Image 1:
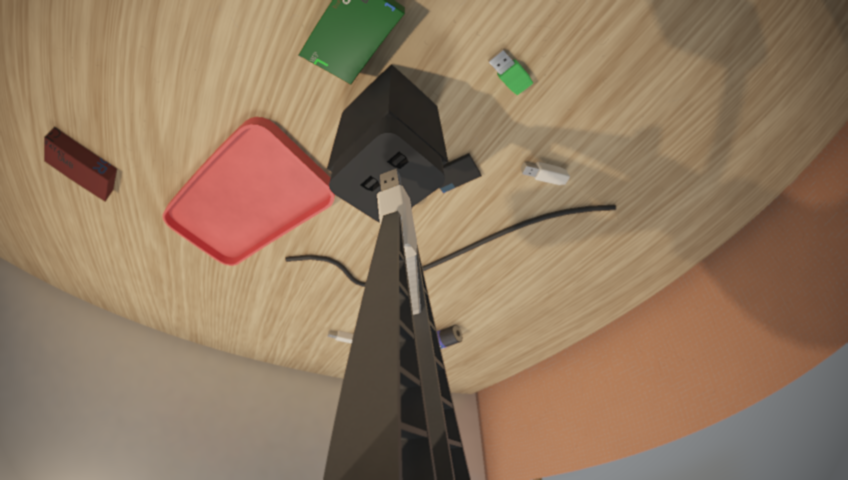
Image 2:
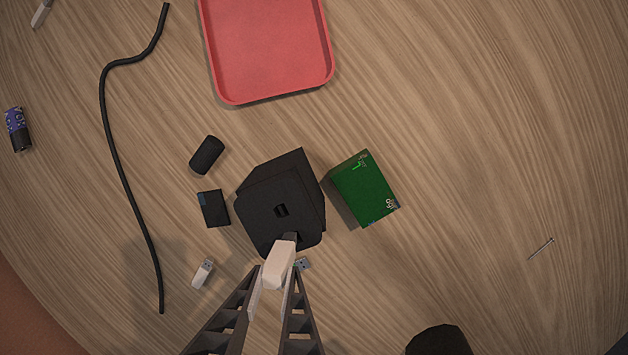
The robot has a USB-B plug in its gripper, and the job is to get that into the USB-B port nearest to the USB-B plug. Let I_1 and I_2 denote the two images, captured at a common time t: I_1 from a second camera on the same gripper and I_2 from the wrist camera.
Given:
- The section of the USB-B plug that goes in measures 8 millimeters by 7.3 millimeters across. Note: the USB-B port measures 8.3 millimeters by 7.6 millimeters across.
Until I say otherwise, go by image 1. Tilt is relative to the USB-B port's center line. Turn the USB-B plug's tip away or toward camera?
away
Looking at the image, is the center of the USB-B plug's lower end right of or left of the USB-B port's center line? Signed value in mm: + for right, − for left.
-3
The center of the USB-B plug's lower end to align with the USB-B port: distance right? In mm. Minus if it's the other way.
3
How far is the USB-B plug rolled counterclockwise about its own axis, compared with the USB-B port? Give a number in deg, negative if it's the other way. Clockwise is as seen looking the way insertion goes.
-23
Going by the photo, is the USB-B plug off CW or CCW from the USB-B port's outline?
It's off 23° CW.
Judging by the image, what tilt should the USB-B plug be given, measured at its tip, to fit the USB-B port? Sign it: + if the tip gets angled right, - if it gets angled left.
6°
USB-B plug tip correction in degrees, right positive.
6
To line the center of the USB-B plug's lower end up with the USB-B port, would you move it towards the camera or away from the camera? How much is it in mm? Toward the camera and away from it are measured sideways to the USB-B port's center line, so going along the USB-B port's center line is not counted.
towards, 3 mm
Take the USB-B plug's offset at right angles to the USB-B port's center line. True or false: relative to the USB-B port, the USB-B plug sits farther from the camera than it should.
True
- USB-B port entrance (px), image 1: [398, 161]
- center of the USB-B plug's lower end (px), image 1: [391, 176]
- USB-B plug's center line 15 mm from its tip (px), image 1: [394, 201]
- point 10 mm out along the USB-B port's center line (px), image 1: [398, 174]
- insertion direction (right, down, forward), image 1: [-0.06, -0.76, 0.65]
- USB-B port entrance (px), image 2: [294, 238]
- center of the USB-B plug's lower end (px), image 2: [290, 237]
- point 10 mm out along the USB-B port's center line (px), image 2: [293, 246]
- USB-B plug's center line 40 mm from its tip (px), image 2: [272, 280]
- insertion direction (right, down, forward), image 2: [0.02, -0.29, 0.96]
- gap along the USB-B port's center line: 7 mm
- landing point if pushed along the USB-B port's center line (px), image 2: [291, 231]
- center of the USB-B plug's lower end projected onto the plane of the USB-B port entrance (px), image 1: [391, 166]
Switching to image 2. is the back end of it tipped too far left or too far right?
left
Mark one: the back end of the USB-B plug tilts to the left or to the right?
left
